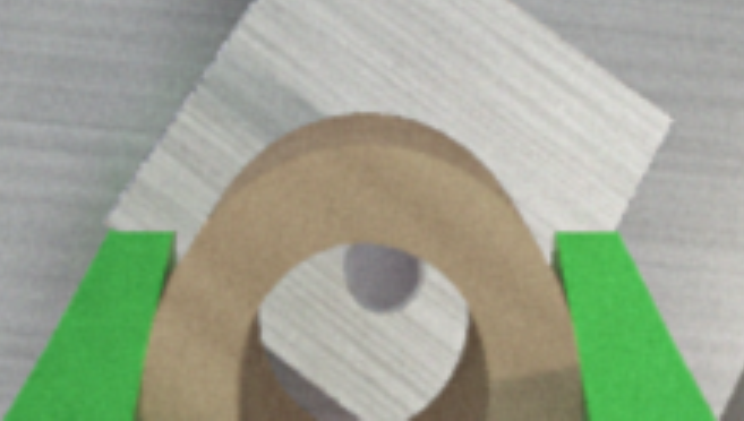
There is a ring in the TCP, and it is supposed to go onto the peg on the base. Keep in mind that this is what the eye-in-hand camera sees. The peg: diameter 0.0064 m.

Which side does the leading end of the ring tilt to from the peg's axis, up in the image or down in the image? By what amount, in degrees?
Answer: 0°

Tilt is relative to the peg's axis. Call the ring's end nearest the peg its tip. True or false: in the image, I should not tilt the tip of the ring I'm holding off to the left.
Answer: False

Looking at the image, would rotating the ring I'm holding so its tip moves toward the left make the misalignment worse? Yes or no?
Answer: No

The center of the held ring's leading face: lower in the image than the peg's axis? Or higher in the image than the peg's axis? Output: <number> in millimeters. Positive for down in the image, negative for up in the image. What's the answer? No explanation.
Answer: 2.3

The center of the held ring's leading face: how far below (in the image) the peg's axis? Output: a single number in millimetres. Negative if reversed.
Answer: 2.3

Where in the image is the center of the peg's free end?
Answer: (385, 268)

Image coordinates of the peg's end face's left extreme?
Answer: (351, 269)

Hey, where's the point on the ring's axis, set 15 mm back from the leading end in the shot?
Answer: (362, 379)

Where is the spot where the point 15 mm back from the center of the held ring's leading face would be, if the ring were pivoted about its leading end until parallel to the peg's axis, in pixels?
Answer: (381, 380)

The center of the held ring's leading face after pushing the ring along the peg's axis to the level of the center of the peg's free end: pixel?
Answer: (363, 303)

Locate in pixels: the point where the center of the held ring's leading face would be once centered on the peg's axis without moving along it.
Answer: (387, 272)
